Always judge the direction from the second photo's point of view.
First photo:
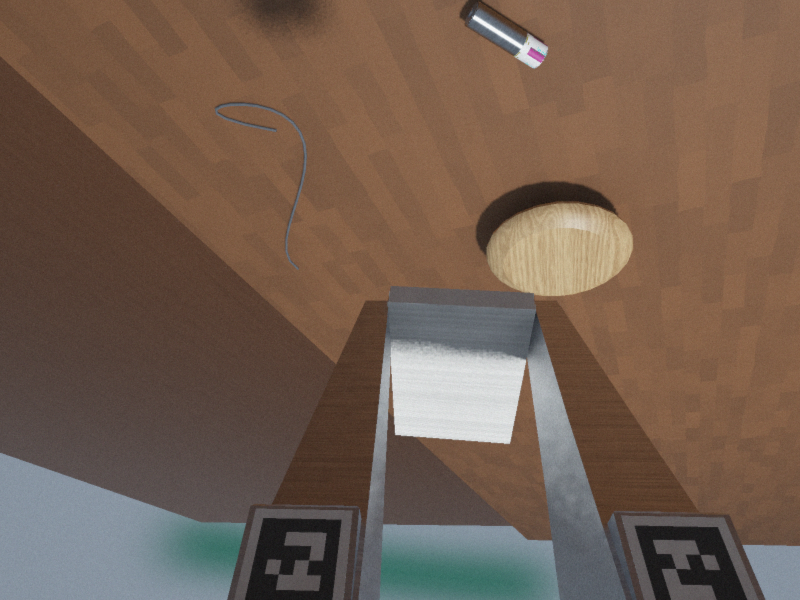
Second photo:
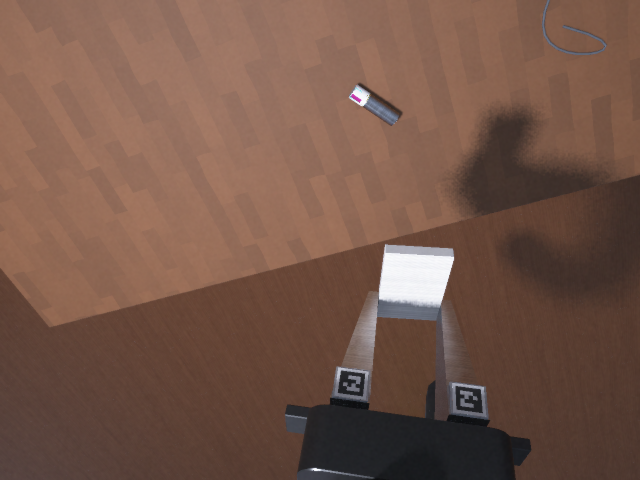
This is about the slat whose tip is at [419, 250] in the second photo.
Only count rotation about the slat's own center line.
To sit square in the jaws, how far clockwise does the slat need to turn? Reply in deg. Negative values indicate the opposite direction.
+4

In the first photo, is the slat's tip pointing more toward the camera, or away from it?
Away

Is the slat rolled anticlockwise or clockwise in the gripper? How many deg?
4° anticlockwise
